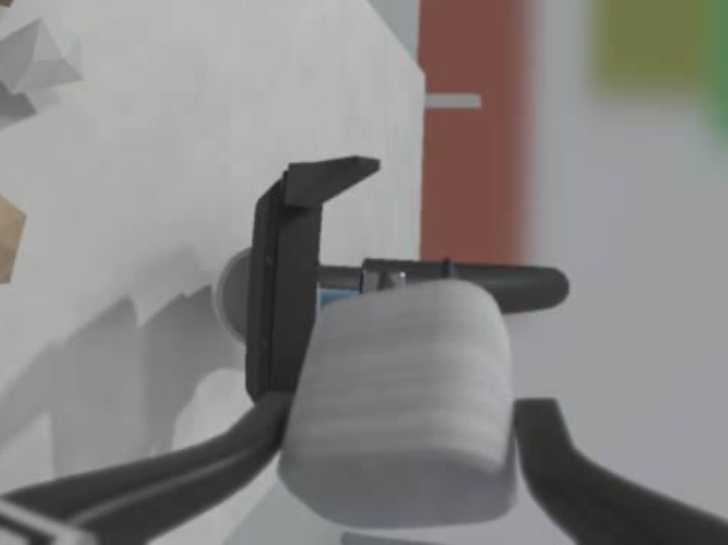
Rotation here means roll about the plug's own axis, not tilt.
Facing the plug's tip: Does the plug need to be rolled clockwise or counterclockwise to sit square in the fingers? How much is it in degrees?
14 degrees counterclockwise

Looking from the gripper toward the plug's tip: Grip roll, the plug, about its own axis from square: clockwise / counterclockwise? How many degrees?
14 degrees counterclockwise
